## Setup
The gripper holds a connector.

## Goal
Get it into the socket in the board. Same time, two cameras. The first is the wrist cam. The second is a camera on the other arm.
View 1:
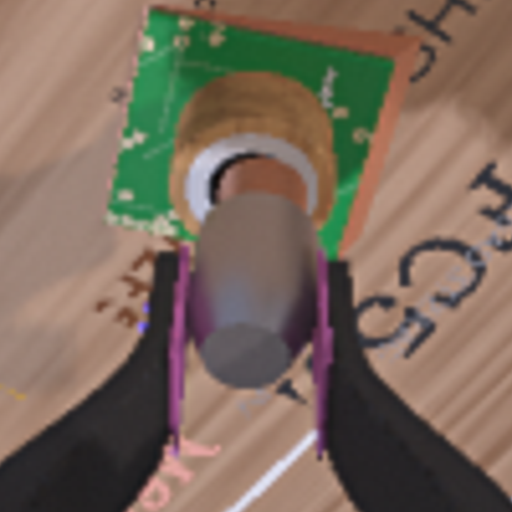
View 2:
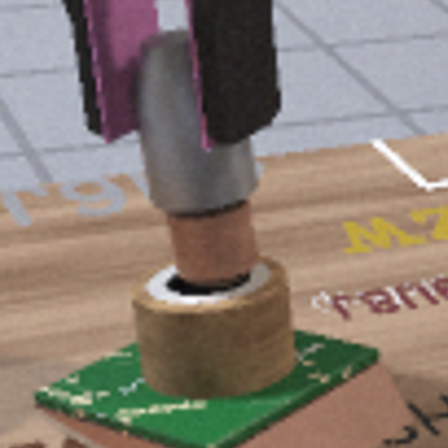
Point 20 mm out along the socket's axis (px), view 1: [249, 269]
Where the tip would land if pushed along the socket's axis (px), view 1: [264, 186]
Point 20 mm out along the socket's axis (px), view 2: [192, 159]
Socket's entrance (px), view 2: [208, 280]
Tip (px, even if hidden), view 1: [264, 187]
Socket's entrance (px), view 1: [252, 190]
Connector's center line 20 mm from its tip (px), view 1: [255, 267]
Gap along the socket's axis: 0.4 mm
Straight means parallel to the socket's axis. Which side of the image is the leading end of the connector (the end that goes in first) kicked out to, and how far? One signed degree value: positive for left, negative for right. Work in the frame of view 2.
-3°
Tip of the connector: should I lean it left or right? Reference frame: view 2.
Left.
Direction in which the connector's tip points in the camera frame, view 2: [0.15, 0.91, 0.38]
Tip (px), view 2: [220, 277]
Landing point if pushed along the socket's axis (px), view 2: [220, 279]
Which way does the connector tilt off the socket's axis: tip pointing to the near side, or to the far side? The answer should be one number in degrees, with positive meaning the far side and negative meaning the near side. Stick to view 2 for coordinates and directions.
-1
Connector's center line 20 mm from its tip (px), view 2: [198, 156]
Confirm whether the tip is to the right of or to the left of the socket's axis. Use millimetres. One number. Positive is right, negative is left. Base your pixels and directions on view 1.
1.7
